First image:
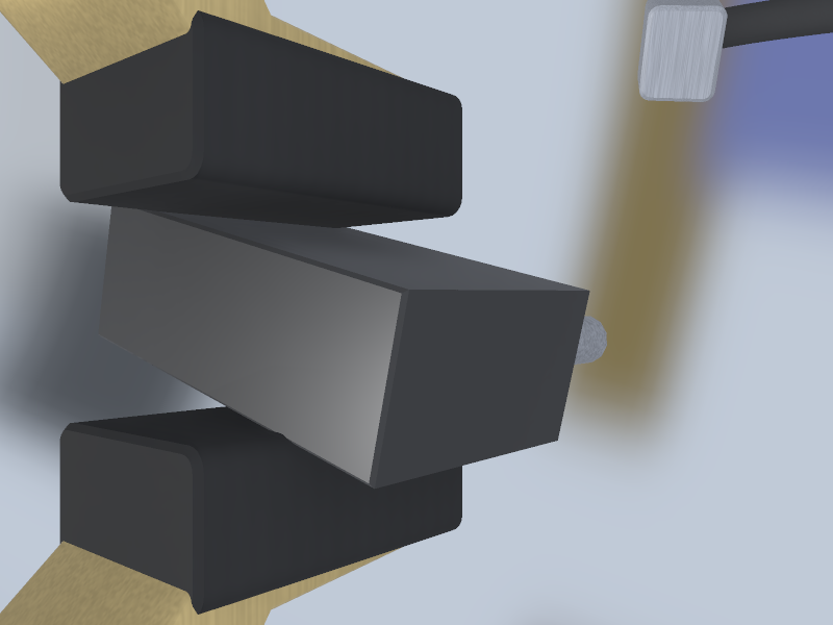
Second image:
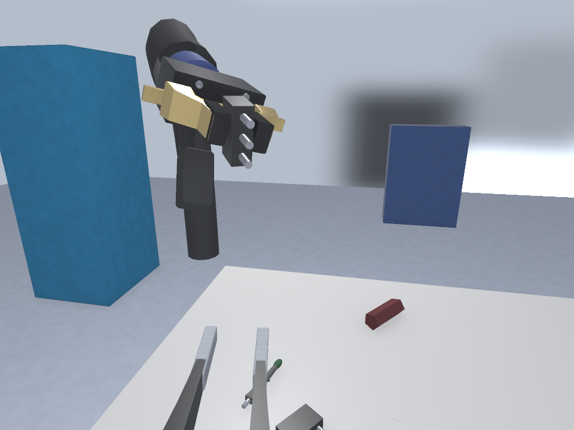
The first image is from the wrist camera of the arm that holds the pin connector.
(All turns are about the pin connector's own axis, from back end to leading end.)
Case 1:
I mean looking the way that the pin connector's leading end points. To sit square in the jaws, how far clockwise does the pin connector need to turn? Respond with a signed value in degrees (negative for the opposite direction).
-14
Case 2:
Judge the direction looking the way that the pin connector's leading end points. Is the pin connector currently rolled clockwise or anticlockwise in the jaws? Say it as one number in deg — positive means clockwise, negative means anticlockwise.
14
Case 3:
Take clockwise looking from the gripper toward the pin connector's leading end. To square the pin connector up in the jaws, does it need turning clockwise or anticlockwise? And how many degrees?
14 degrees anticlockwise
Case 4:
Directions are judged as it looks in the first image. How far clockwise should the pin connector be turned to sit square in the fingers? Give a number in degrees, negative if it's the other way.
-14
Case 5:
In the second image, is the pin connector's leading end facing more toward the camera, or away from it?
Toward
